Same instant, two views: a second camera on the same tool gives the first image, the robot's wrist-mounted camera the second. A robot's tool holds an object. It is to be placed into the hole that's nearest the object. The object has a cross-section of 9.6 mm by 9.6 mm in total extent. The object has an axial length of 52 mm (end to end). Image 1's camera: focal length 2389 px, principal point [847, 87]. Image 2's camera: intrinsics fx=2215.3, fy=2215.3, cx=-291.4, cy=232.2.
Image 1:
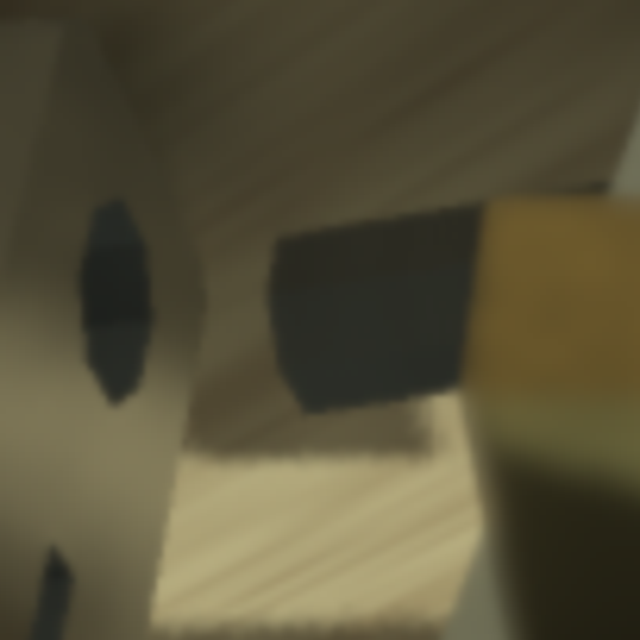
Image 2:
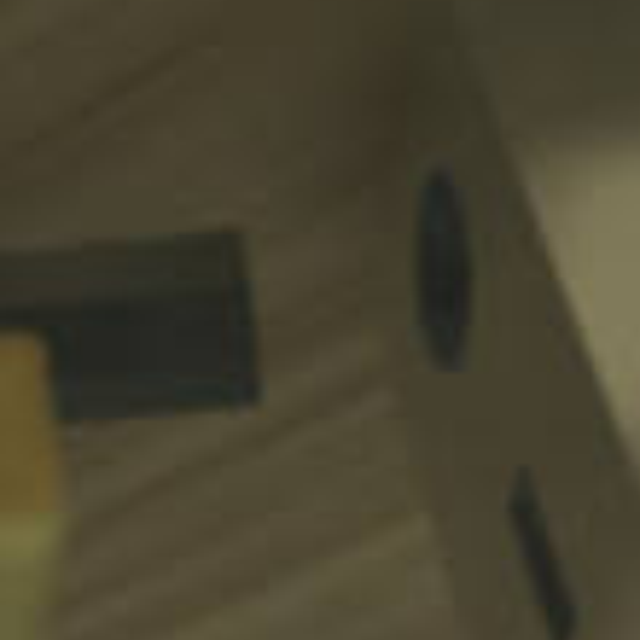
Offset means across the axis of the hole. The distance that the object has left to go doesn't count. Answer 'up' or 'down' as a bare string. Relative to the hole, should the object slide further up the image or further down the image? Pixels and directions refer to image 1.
up

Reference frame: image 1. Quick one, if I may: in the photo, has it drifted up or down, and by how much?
Down, 1.7 mm

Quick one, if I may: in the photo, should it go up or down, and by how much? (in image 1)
Up, 1.7 mm

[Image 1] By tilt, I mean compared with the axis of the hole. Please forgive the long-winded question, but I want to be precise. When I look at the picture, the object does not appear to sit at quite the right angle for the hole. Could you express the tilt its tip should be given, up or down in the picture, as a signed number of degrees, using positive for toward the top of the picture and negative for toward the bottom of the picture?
+5.7°

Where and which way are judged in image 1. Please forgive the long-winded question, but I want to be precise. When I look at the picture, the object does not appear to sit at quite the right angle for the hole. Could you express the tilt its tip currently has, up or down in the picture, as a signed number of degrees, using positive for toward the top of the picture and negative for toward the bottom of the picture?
-5.7°

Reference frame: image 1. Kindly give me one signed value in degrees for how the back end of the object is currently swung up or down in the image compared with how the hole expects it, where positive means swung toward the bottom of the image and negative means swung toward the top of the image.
-5.7°

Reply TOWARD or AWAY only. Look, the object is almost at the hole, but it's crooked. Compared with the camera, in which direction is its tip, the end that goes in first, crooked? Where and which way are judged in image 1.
AWAY

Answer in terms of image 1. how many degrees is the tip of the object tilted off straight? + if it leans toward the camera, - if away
-4.8°

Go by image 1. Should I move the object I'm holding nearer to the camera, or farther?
I should move it farther.

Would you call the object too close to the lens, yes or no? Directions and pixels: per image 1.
Yes

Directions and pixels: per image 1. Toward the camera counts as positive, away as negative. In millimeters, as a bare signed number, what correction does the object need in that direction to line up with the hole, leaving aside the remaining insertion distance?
-1.8
